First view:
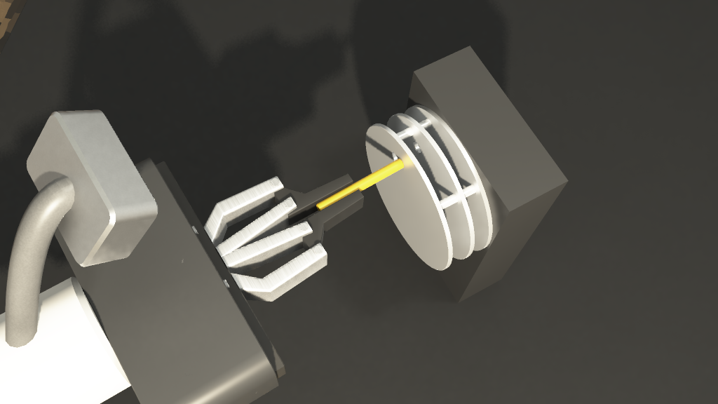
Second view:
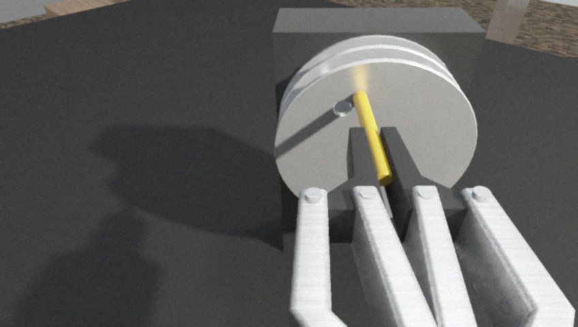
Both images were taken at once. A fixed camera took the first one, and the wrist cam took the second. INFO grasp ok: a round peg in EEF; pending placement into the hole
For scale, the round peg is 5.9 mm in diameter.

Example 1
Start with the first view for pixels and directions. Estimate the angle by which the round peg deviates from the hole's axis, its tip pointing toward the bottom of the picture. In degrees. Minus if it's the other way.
-3
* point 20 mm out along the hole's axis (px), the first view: [364, 172]

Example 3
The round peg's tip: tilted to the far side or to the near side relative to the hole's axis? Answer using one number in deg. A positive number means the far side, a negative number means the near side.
1
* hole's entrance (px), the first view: [394, 158]

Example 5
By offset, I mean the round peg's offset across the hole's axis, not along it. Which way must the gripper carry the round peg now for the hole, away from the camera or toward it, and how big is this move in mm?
Away from the camera, 8.4 mm.

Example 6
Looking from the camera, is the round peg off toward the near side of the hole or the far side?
Near side
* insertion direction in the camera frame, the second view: [0.07, -0.63, 0.77]
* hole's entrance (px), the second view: [342, 108]
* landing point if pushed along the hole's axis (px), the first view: [402, 162]
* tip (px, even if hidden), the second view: [359, 96]
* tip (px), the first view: [401, 162]
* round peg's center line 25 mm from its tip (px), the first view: [364, 183]

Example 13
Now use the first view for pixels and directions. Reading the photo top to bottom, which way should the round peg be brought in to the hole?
Toward the top

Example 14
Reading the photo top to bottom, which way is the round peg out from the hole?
Toward the bottom
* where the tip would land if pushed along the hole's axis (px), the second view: [359, 96]
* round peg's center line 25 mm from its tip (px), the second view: [368, 128]

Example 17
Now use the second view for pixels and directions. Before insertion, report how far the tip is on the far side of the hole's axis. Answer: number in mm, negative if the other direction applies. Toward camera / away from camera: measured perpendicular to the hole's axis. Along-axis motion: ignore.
-4.8
